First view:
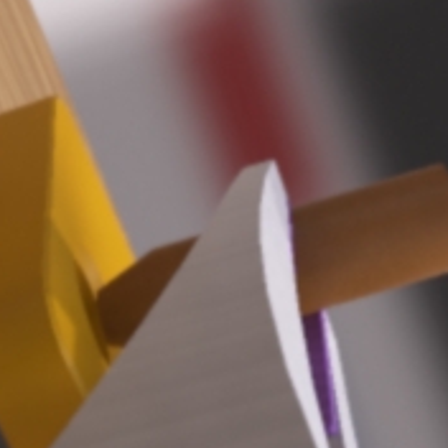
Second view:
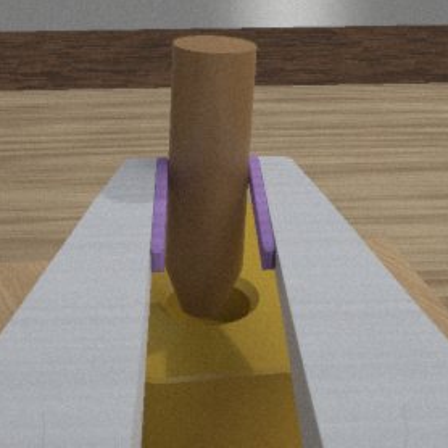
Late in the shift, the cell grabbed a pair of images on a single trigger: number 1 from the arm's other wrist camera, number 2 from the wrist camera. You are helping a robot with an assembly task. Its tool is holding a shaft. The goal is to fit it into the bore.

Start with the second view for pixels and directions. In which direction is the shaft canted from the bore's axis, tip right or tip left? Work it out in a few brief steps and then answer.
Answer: Tip at (201, 306)
50 mm back along its center line: (214, 57)
If it were straight, that would be at (198, 56)
The difference has a component of 15.8 px right
At about 5.48 px/mm, that's 15.8 / 5.48 = 2.9 mm
Its rear end leans asin(2.9 / 50) = 3° that way, so its tip points left
So: Left
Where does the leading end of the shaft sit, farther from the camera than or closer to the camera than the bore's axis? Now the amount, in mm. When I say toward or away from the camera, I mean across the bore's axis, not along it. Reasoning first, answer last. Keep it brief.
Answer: The second view: tip at (201, 306), bore at (207, 296)
The first view: tip at (104, 318), bore at (99, 308)
Let g be the gap along the axis, d the offset away from the second view's camera, and s the offset to the right in the second view
s ≈ -1.3 mm
In the second view it looks -1.8 mm out along the axis: 0.86 g + 0.5 d = -1.8
In the first view it looks 1.5 mm across the axis (down is positive): -0.45 d + 0.89 s = 1.5
Solving: g = 1.3 mm, d = -5.9 mm
So: Closer, 5.9 mm
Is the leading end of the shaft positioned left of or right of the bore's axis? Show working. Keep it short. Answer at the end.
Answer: Tip at (201, 306), bore at (207, 296)
Gap along the axis ≈ 1.4 mm
Pushed straight in, it lands at (201, 312)
Its miss has a component of 6.6 px left
Scale that way ≈ 4.99 px/mm
Offset = 6.6 / 4.99 = 1.3 mm
So: Left
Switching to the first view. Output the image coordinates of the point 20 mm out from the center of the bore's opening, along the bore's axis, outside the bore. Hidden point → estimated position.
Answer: (227, 262)
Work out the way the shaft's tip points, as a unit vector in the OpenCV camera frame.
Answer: [-0.96, 0.27, -0.07]
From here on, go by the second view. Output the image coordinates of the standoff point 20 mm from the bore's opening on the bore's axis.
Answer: (206, 204)
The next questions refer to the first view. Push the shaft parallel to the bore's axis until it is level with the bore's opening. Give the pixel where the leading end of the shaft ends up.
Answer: (95, 321)
